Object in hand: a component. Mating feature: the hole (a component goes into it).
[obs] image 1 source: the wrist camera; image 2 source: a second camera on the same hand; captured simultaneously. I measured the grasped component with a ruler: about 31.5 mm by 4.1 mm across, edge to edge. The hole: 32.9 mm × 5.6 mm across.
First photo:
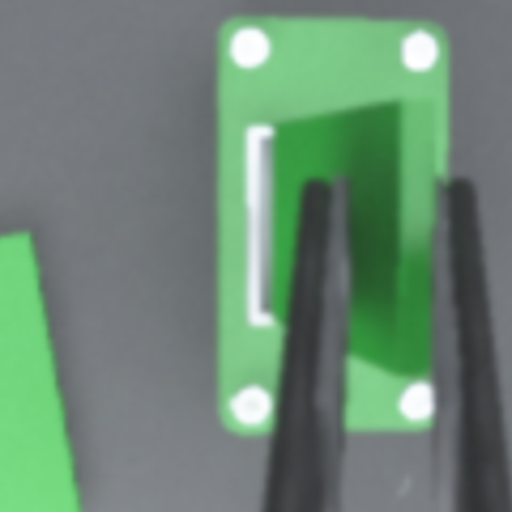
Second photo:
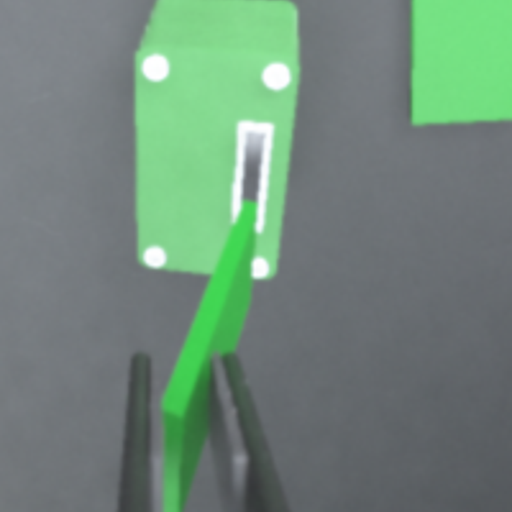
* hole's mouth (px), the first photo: [273, 225]
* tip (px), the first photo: [283, 222]
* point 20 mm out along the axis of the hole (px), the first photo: [279, 227]
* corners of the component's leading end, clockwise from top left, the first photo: [270, 123], [295, 124], [295, 320], [270, 321]
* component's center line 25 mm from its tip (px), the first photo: [328, 228]
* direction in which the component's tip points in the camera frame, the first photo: [-0.33, -0.05, 0.94]
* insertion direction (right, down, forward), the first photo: [-0.15, -0.04, 0.99]
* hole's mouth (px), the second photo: [251, 181]
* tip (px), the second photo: [246, 252]
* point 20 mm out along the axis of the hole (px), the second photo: [248, 228]
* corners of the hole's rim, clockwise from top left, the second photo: [244, 130], [266, 131], [257, 227], [237, 225]
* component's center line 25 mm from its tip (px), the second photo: [220, 326]
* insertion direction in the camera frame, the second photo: [0.15, -0.51, 0.85]
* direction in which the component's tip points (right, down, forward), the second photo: [0.33, -0.47, 0.82]
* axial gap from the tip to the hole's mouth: 28.0 mm
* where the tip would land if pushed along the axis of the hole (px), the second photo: [250, 183]
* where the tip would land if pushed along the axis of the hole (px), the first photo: [273, 220]
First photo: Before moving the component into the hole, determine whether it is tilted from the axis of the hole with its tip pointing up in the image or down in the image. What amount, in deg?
1° up
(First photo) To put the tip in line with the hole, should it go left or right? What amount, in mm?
0.1 mm left
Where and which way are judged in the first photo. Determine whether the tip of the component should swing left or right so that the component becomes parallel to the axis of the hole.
right
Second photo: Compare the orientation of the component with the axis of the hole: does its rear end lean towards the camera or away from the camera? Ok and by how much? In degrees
1° towards
